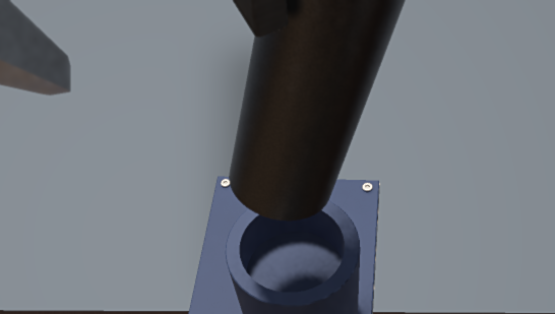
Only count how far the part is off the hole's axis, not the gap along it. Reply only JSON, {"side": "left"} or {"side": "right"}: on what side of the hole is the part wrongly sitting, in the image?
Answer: {"side": "left"}

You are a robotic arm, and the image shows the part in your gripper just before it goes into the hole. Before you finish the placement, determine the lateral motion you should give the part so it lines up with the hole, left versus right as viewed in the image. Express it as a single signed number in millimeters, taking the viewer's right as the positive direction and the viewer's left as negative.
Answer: +1 mm

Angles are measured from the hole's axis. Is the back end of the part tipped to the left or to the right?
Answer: right

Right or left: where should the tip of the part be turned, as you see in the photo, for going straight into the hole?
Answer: right

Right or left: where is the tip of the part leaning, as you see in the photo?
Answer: left

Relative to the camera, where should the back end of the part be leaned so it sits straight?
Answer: Toward the camera

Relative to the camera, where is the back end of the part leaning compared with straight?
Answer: Away from the camera

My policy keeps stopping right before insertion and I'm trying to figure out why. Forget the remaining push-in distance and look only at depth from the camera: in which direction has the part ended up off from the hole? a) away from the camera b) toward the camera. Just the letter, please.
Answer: a

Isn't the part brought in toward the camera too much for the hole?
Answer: No
